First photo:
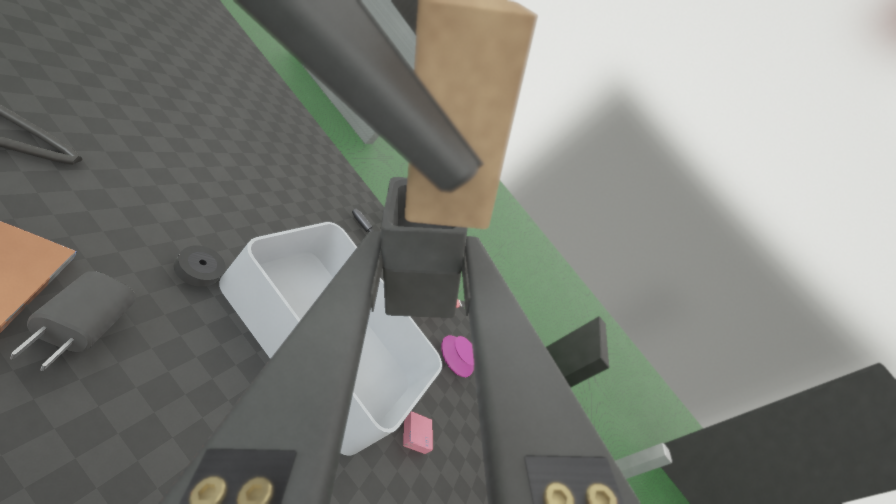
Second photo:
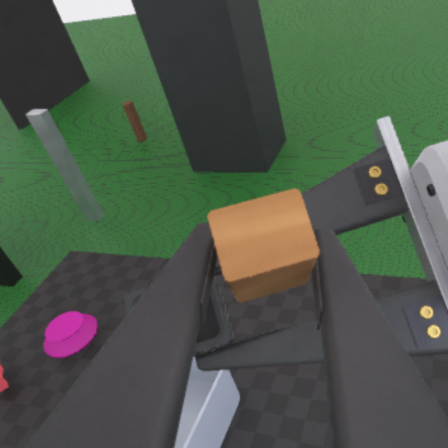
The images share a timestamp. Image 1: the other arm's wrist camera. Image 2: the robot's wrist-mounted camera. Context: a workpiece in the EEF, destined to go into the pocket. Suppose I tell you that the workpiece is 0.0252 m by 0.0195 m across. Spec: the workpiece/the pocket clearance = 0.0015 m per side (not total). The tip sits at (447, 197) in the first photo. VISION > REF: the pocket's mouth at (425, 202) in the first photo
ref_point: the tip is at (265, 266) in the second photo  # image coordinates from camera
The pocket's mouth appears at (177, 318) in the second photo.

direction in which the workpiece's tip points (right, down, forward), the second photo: [-0.03, 0.24, 0.97]
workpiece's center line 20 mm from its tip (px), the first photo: (458, 118)
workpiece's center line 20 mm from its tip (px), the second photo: (264, 253)
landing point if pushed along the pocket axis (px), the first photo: (440, 269)
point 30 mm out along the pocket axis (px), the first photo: (429, 122)
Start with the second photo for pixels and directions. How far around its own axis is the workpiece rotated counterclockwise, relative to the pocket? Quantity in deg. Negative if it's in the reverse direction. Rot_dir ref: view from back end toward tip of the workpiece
-1
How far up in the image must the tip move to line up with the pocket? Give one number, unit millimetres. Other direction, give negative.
-16.2
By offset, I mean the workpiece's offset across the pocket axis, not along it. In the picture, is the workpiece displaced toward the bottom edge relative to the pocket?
No
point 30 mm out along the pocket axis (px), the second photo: (163, 312)
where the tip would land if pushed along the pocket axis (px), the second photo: (263, 277)
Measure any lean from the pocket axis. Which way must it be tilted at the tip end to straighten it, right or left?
left
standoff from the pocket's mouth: 25.2 mm
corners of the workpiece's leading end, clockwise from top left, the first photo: (412, 171), (481, 178), (489, 230), (404, 221)
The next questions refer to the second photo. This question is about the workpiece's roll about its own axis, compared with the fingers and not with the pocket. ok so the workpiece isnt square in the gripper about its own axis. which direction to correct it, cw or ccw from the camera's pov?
cw
